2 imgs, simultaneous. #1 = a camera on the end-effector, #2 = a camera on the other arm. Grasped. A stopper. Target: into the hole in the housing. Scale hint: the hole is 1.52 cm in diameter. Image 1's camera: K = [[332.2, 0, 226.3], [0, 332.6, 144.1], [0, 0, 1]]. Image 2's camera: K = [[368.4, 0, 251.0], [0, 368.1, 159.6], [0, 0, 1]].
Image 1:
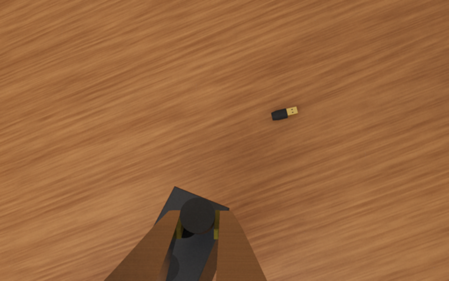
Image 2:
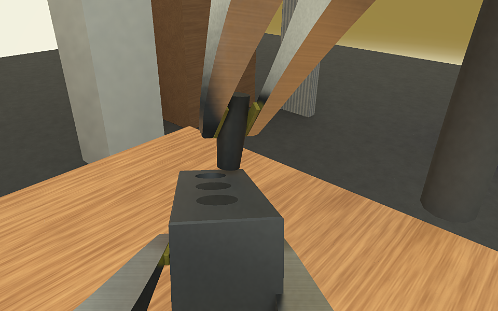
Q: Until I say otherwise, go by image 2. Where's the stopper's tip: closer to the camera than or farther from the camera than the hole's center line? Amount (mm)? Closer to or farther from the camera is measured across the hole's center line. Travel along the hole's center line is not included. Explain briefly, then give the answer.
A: Image 2: tip at [228, 166], hole at [210, 175]
Image 1: tip at [202, 222], hole at [185, 224]
Let g be the gap along the axis, d the offset away from image 2's camera, and s the offset to the right in image 2
s ≈ 8.9 mm
In image 2 it looks 4.3 mm out along the axis: 0.98 g + 0.18 d = 4.3
In image 1 it looks 9.1 mm across the axis (right is positive): 0.75 d + 0.66 s = 9.1
Solving: g = 3.6 mm, d = 4.3 mm
=> Farther, 4.3 mm

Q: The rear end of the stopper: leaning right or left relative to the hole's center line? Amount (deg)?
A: Right, 5°

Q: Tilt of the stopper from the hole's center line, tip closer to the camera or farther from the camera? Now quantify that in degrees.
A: Farther, 11°

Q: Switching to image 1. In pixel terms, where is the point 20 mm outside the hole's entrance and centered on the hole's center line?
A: [181, 212]

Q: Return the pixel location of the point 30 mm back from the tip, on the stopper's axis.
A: [198, 216]

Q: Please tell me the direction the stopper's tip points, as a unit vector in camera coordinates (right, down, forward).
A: [0.00, 0.31, 0.95]

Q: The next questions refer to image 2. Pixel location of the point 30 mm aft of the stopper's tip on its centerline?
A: [233, 108]

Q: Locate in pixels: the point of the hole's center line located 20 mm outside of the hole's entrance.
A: [209, 135]

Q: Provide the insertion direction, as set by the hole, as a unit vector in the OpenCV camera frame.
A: [0.01, 0.99, 0.14]

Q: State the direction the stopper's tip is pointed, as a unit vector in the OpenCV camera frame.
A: [-0.10, 0.94, 0.31]

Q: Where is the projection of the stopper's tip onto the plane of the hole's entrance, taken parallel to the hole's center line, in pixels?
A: [228, 173]

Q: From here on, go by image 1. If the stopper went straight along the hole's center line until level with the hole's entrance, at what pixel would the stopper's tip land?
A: [203, 224]

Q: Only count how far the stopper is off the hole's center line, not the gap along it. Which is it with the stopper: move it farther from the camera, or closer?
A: Move it farther from the camera, 3.1 mm.

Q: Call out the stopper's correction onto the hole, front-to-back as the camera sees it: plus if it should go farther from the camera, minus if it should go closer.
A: +3.1 mm

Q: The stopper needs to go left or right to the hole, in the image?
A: Left
